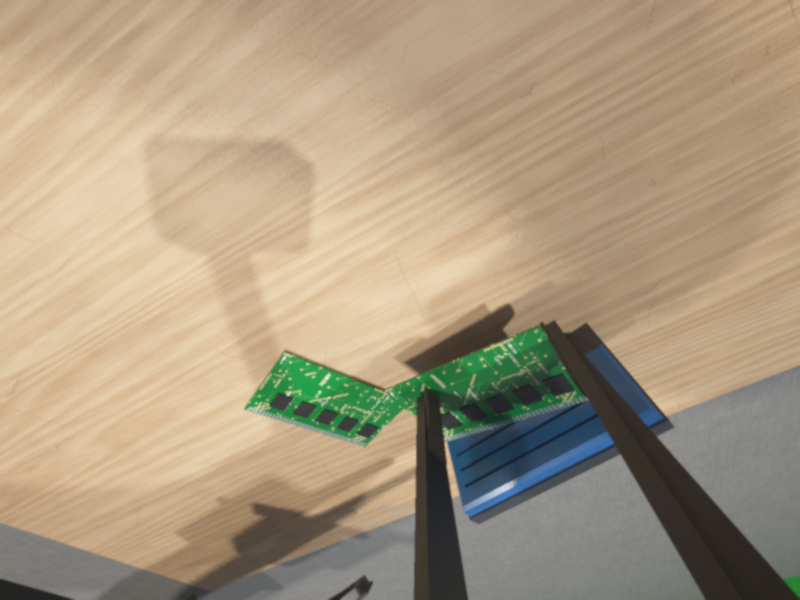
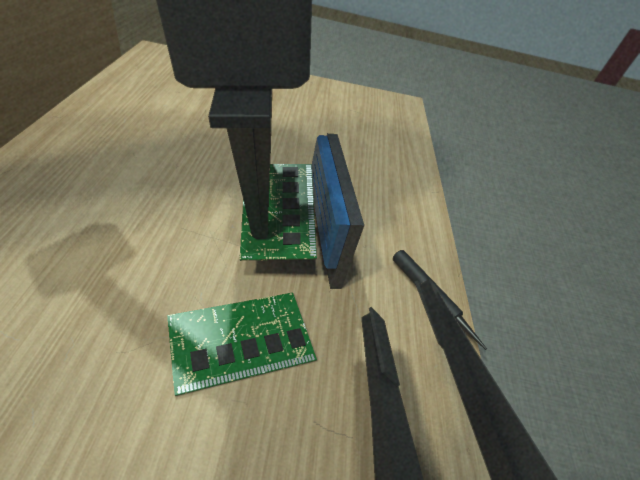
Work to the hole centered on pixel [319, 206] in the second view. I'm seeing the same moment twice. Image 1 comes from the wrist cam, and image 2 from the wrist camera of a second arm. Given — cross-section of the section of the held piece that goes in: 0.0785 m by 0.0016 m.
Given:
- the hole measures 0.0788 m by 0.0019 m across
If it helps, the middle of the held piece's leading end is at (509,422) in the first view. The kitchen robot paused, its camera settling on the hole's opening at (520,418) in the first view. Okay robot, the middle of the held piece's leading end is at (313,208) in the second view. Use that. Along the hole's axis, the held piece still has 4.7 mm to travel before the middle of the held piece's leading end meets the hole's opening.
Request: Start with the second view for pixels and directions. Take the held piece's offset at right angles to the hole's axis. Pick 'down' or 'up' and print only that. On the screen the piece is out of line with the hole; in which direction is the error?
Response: down
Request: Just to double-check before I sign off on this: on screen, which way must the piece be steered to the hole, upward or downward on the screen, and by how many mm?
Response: Upward, 1.0 mm
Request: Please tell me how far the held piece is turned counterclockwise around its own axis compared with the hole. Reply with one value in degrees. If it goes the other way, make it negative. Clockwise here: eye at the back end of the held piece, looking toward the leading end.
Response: -13.3
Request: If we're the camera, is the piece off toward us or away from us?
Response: toward us
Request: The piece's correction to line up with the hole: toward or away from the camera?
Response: Away
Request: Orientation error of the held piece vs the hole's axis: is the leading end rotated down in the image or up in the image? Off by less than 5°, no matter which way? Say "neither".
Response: neither
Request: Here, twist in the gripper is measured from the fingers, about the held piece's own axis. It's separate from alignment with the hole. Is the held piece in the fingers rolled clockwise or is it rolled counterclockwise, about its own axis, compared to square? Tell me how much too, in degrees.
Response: clockwise, 11.2°
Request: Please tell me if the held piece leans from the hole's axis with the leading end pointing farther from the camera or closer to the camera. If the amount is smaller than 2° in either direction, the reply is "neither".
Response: closer
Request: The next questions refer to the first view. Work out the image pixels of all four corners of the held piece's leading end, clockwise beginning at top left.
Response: (446,439), (587,397), (588,400), (445,442)
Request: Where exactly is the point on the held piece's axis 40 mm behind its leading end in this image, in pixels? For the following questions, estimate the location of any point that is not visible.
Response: (464,373)
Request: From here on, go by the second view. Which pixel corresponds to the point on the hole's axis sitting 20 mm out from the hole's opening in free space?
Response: (291,205)
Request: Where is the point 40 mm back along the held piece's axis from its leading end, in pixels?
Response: (255,208)
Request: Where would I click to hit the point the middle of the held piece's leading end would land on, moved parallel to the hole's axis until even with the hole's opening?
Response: (320,208)
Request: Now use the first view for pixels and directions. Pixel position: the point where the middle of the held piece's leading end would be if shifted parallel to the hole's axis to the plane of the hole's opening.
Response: (514,426)
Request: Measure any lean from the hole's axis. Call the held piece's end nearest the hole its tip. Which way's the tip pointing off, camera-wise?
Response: Toward the camera.
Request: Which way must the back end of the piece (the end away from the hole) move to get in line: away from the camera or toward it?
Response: Toward it
